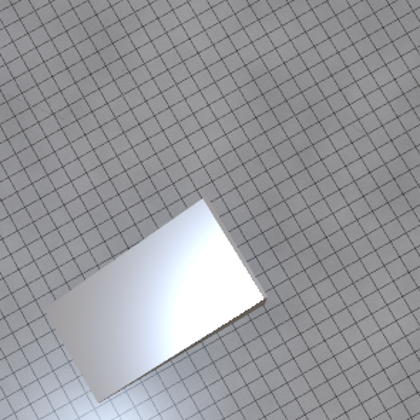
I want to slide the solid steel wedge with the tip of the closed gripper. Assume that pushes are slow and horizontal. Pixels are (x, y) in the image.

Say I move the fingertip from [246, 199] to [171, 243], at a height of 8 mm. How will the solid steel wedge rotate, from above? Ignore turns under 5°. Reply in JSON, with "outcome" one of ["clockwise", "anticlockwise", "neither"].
{"outcome": "anticlockwise"}
